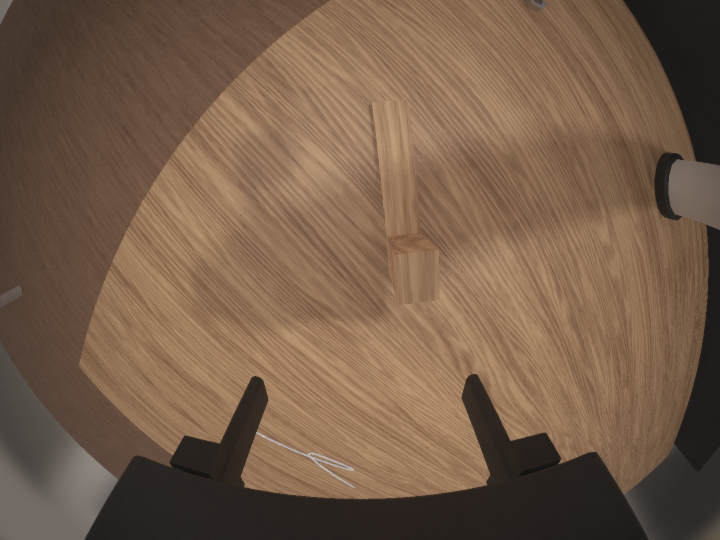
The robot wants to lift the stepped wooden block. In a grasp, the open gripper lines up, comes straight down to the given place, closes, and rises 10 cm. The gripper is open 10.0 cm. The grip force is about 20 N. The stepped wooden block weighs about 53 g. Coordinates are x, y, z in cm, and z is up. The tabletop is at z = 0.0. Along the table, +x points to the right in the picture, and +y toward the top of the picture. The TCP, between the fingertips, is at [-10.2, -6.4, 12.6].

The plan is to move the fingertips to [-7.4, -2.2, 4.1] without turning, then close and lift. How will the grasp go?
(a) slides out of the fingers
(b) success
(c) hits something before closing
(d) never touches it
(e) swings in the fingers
b

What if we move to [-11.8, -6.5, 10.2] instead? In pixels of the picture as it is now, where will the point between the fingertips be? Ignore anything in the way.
[336, 365]

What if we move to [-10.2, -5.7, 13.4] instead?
[365, 393]
